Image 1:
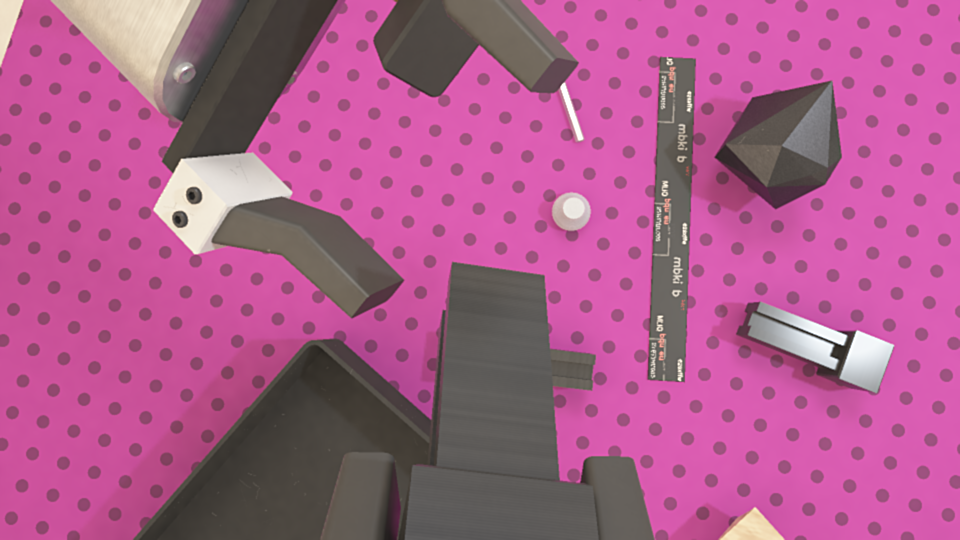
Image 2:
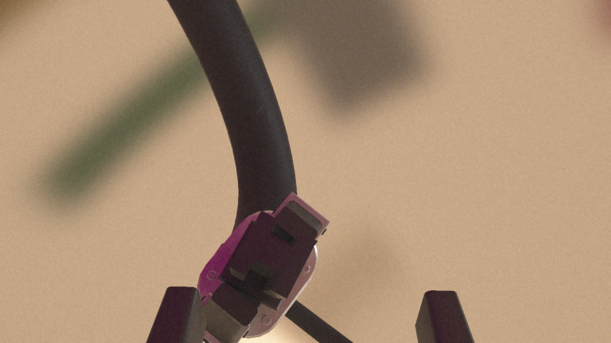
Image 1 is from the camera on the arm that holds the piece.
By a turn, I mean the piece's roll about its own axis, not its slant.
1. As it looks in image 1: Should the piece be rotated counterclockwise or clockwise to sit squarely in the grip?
Counterclockwise
